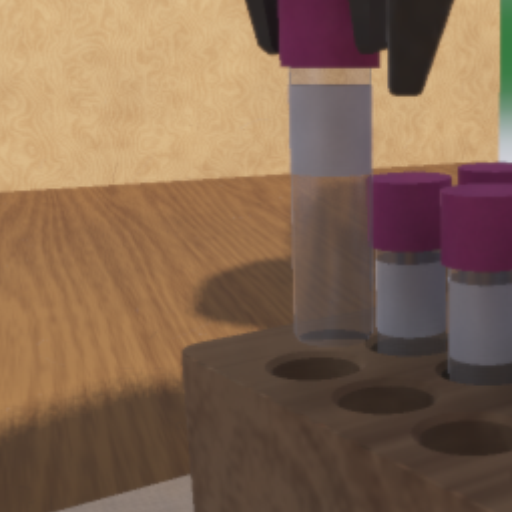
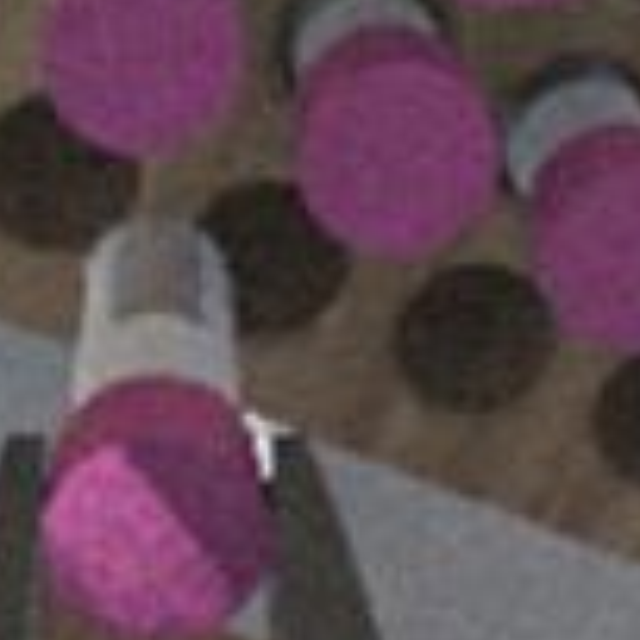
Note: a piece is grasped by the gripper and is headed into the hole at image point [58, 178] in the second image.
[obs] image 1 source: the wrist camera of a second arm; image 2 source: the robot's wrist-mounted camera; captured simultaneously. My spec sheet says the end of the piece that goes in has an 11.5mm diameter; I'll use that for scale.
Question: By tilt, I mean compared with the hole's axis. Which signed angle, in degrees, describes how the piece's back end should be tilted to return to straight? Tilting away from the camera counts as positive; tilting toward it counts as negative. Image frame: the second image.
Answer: +2.2°
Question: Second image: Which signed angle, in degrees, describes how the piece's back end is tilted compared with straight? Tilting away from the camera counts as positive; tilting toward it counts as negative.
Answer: -2.2°
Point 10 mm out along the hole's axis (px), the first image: (312, 303)
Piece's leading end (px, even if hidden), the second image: (156, 282)
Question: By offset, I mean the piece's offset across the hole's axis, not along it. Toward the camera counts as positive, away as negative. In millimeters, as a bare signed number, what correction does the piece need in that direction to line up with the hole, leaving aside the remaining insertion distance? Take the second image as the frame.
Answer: 5.7
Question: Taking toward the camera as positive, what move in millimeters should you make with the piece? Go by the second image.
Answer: 5.7 mm
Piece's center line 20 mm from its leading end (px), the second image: (156, 370)
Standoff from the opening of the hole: 7.1 mm
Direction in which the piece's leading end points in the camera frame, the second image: [0.00, -0.39, 0.92]
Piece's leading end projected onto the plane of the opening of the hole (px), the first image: (335, 383)
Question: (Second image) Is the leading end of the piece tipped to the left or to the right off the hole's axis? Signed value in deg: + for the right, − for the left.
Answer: -0.1
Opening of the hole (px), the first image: (315, 364)
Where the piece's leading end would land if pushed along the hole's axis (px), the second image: (157, 252)
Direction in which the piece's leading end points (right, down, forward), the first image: [0.00, 0.97, 0.25]
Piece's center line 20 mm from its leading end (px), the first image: (331, 201)
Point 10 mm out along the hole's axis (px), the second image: (52, 218)
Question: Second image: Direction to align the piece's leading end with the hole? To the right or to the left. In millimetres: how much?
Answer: Left, 8.6 mm
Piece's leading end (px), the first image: (333, 337)
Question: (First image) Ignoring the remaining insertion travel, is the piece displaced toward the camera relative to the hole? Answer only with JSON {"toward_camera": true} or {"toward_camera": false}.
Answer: {"toward_camera": true}
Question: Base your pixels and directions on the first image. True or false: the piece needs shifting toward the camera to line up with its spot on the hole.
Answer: False
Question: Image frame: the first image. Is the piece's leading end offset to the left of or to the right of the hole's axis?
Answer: Right
